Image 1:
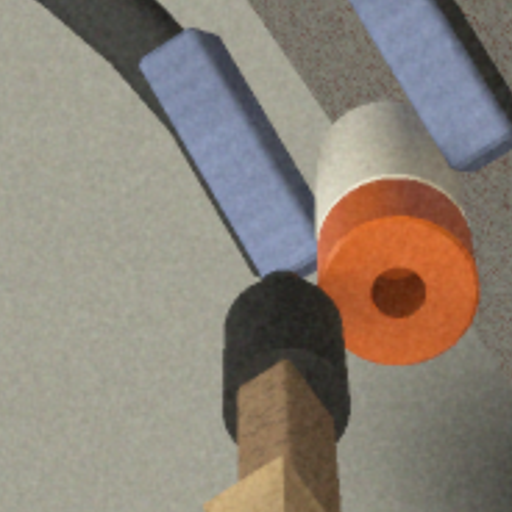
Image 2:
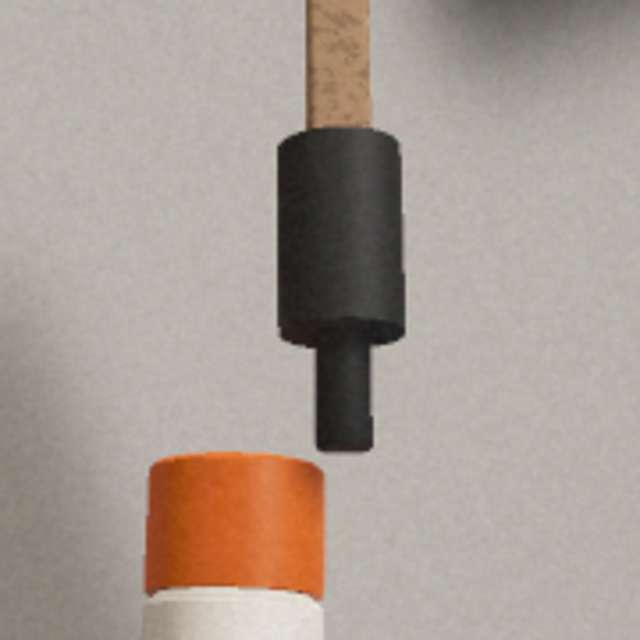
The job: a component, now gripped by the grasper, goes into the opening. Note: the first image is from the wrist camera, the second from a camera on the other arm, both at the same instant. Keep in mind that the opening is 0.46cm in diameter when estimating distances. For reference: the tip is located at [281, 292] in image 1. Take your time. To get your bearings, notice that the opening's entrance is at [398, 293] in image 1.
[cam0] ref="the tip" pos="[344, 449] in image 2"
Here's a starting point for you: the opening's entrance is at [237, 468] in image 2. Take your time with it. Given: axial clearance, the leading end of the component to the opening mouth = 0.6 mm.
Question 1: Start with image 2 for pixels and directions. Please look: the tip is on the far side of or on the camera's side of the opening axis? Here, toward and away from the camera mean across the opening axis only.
Camera's side
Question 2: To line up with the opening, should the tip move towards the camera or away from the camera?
Away
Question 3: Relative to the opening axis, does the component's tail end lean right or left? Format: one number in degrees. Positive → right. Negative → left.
-2
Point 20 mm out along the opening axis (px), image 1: [408, 393]
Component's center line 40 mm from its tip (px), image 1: [289, 503]
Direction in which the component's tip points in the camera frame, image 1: [-0.02, -0.27, 0.96]
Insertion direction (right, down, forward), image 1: [0.00, -0.30, 0.95]
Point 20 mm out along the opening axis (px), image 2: [244, 224]
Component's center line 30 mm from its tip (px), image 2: [337, 75]
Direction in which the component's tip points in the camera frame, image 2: [0.00, 0.96, -0.27]
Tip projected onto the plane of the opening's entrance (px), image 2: [344, 456]
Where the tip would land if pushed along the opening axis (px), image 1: [282, 289]
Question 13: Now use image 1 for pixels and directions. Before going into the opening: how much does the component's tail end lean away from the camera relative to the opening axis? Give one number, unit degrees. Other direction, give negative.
-1
